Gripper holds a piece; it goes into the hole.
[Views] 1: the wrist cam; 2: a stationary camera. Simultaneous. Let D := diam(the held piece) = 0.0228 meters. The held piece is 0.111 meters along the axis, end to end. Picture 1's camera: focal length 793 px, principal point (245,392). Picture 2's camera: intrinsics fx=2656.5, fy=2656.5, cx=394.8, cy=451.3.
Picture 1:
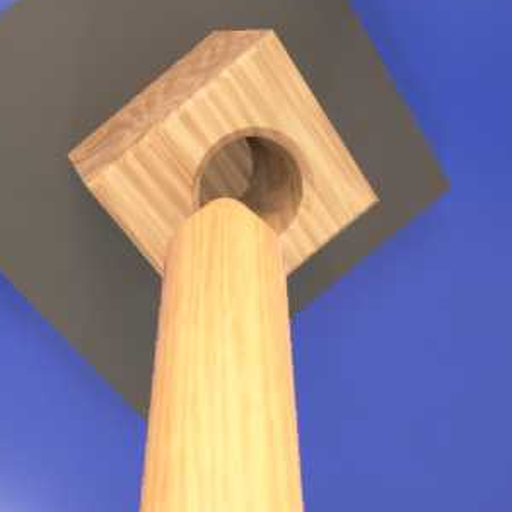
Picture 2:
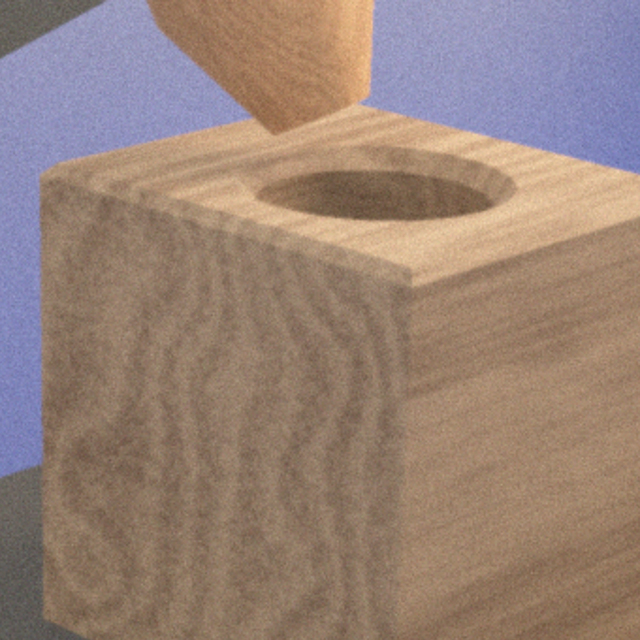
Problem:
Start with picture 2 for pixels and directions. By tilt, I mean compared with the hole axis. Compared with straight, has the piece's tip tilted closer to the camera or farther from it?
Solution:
Closer to the camera.

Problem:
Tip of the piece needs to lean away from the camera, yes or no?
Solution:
Yes

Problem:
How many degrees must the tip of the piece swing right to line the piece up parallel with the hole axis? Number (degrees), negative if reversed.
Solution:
-24

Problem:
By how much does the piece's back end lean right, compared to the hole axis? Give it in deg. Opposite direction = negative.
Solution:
-24

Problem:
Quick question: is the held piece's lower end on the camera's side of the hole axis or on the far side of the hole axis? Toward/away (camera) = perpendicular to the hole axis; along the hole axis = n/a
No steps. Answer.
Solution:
far side

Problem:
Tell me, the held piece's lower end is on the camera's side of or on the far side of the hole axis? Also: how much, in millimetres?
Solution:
far side, 6.6 mm

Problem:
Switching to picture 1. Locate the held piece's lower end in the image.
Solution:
(225,220)

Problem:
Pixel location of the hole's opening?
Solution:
(254,194)

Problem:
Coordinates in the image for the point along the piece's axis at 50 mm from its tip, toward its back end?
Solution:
(223,397)

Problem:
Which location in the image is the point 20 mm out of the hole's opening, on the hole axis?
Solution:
(285,213)

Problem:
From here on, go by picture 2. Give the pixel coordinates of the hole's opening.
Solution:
(375,181)

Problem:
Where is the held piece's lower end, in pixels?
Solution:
(321,115)

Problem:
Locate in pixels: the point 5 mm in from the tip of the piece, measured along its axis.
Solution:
(301,67)

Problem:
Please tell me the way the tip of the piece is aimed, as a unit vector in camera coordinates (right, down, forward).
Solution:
[0.38, 0.91, 0.18]

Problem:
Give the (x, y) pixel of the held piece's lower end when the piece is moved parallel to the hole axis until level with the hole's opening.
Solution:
(319,161)

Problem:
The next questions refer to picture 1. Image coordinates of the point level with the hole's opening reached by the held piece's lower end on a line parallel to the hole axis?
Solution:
(219,215)
